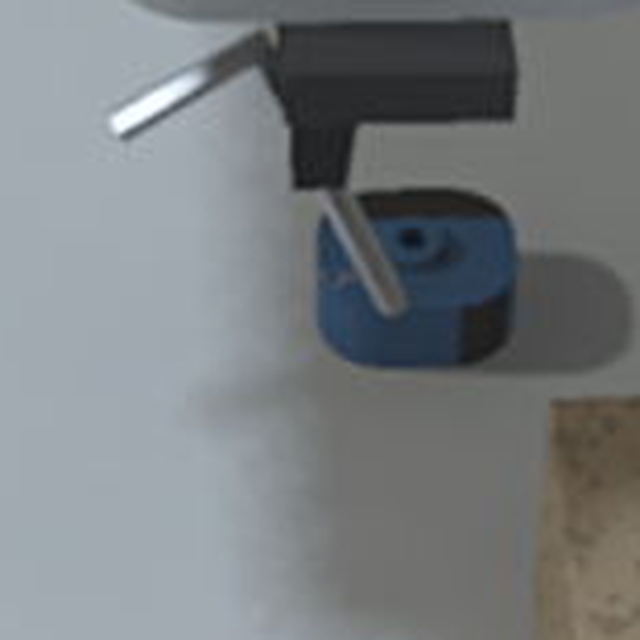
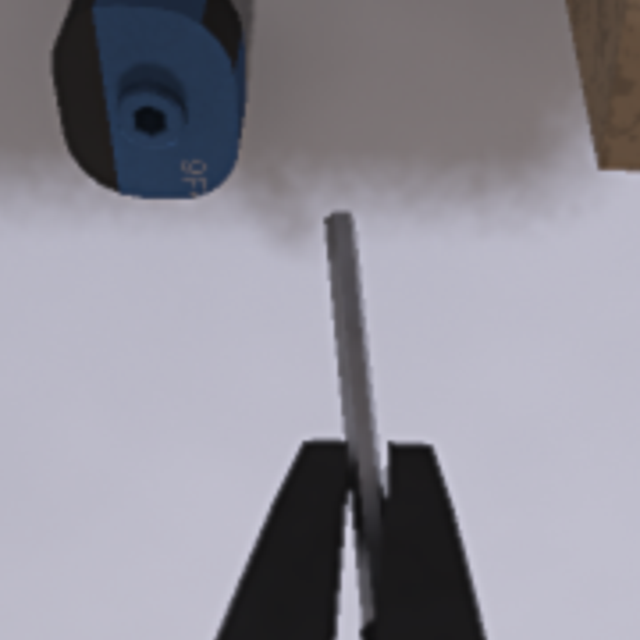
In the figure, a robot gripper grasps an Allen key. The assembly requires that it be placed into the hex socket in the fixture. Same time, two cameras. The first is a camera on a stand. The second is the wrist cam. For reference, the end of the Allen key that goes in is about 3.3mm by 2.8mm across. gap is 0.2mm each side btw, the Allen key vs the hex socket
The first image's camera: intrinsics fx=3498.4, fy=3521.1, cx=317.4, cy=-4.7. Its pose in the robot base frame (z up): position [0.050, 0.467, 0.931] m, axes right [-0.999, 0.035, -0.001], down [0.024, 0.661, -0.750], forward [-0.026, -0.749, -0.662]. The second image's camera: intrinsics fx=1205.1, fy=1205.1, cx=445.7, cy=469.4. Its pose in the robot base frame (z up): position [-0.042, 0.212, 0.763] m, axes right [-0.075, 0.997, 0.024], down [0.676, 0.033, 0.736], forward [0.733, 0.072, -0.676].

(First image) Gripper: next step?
Swing the Allen key's tail end 18° right and 9° away from the camera, pivoting on its tip. Roll it 21° clockwise, as seen from its tail end. Move the Allen key 2.0 mm right and 20.7 mm away from the camera. Then slide it straight in.
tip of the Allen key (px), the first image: (394, 304)
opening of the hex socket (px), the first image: (414, 238)
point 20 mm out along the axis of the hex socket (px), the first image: (417, 108)
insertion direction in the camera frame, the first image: [0.00, 0.75, 0.66]
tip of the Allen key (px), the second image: (339, 218)
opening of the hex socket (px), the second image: (149, 121)
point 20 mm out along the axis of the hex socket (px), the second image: (119, 235)
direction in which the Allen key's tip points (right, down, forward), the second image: [-0.12, -0.91, 0.39]
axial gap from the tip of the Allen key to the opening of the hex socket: 10.8 mm
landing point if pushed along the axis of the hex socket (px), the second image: (343, 159)
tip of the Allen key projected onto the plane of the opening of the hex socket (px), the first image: (392, 373)
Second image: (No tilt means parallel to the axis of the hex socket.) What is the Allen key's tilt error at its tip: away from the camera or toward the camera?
The tip is off by 17° toward the camera.
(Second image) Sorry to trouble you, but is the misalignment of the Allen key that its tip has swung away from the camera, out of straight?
No
